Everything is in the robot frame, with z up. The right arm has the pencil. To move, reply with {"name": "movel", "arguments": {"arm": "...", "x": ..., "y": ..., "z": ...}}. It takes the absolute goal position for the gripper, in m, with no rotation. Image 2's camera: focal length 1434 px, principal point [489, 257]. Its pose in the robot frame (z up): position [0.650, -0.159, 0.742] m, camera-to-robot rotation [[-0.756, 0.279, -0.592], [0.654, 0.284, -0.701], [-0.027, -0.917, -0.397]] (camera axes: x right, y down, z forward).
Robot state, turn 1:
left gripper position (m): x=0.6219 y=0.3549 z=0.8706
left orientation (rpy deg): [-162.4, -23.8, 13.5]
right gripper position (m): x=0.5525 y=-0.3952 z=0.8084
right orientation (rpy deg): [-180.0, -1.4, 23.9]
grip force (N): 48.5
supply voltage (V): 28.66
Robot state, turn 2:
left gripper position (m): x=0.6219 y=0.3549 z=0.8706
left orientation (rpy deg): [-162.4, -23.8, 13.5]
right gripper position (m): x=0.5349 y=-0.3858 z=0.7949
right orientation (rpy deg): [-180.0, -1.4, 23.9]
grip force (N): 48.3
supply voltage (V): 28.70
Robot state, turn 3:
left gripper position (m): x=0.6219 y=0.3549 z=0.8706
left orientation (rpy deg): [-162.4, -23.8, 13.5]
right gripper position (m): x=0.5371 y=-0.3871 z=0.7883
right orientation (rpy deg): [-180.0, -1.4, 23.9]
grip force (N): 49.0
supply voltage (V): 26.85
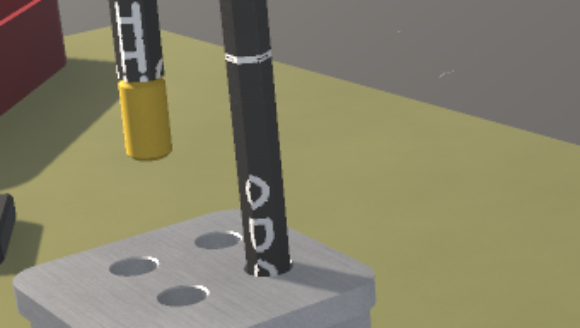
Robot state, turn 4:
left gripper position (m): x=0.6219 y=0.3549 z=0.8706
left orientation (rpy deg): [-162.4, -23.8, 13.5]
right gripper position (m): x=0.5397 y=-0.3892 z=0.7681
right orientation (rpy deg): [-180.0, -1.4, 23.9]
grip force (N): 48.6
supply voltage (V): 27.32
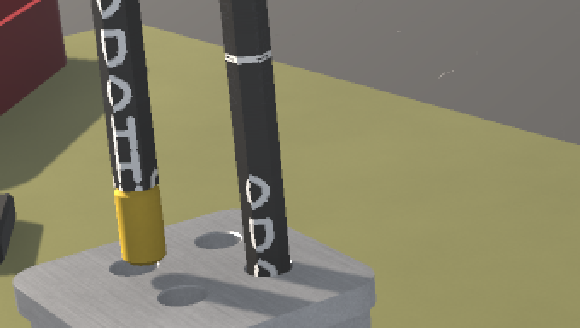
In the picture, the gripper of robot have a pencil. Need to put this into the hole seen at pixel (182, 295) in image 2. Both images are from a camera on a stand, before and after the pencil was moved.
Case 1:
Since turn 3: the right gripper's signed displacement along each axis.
x=0.0026 y=-0.0021 z=-0.0202
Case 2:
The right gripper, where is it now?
x=0.5397 y=-0.3892 z=0.7681
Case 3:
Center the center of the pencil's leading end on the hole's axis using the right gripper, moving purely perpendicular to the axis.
{"name": "movel", "arguments": {"arm": "right", "x": 0.5393, "y": -0.3767, "z": 0.7681}}
